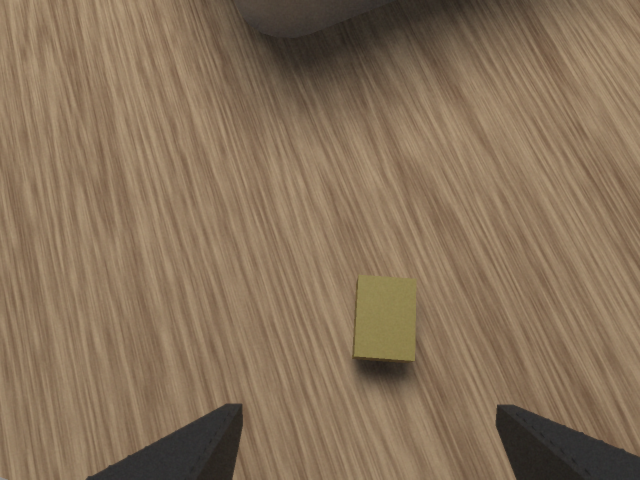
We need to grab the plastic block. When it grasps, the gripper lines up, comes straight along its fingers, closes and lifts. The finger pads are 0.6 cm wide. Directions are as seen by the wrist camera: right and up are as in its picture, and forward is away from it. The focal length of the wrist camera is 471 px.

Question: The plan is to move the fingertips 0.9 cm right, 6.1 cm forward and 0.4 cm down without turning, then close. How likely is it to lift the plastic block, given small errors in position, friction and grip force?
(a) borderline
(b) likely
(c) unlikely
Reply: a
